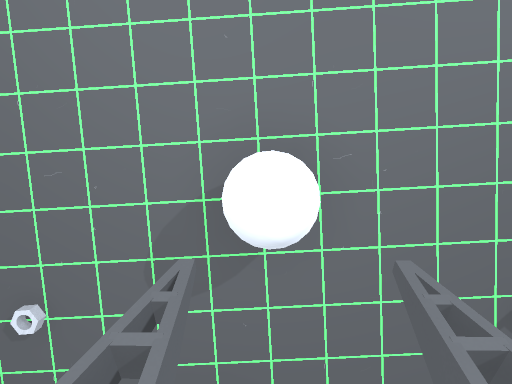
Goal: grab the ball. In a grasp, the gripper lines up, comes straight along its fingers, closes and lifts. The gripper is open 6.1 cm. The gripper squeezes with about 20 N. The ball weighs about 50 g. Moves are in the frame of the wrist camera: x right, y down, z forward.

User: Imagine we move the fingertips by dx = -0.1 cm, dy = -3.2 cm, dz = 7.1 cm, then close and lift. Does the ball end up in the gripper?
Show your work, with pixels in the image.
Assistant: Open fingertips: (218, 174) and (336, 174)
Their height above the table: 3.9 cm
Way in: clear.
The fingers overlap it by 1.7 cm from their tips.
They meet a corner or a slope.
That's too steep for friction to hold.
Answer: No

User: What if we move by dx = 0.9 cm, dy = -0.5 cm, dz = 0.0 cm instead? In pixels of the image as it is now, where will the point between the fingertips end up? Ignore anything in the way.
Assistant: (324, 247)

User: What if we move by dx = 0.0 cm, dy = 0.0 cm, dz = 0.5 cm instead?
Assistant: (292, 261)
